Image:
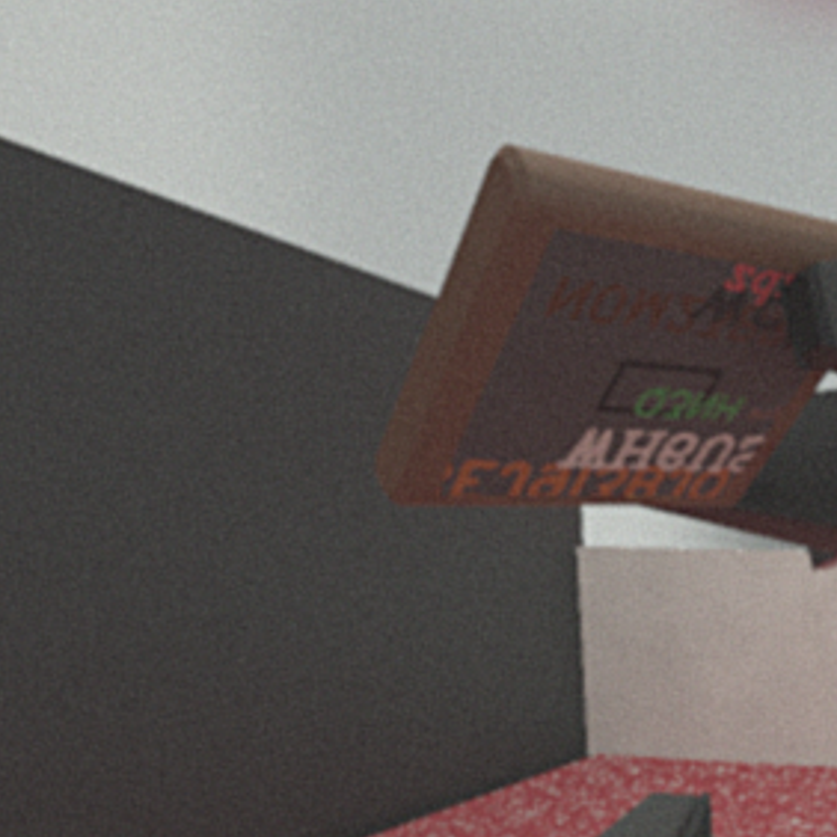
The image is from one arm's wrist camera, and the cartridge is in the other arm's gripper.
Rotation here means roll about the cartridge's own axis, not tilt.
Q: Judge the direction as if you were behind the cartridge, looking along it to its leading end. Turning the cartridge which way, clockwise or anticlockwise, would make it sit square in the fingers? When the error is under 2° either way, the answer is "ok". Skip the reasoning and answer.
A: anticlockwise

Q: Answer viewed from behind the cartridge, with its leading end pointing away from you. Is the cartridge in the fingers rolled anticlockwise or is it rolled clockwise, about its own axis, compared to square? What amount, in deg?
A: 21° clockwise

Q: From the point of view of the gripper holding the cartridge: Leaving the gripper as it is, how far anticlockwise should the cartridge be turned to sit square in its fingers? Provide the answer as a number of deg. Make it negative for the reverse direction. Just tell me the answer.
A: +21

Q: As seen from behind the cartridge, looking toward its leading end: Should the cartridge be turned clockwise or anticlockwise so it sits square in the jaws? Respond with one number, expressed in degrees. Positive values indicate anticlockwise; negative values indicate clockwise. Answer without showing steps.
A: +21
